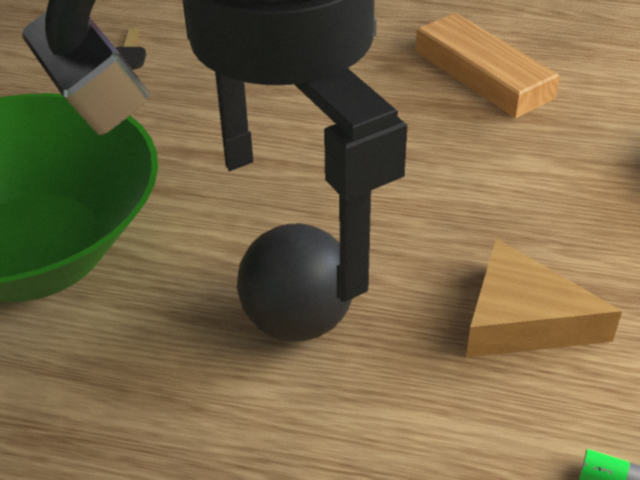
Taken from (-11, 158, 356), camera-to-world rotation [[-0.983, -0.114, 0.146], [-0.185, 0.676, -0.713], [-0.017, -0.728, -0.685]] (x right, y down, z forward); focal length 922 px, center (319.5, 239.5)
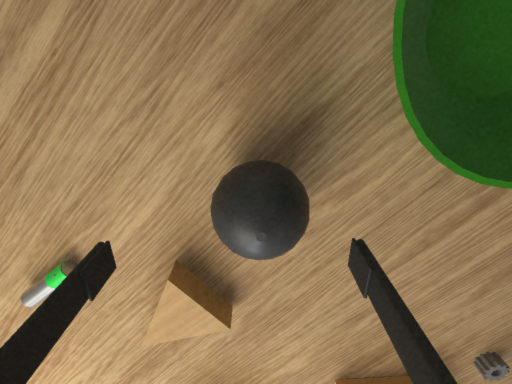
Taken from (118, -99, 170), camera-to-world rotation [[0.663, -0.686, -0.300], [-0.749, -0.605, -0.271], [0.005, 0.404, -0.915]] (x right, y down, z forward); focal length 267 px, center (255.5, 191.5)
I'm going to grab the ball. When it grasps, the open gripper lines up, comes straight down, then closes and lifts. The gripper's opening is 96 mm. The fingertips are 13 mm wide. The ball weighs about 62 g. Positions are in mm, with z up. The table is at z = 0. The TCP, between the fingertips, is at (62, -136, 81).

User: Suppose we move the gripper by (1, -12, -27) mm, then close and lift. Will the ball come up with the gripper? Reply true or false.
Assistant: false

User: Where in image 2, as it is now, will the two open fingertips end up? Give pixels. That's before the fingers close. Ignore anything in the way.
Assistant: (161, 233) and (349, 231)

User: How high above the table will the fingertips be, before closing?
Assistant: 54 mm

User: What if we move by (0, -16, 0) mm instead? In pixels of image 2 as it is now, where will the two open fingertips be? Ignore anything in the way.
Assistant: (146, 273) and (373, 271)
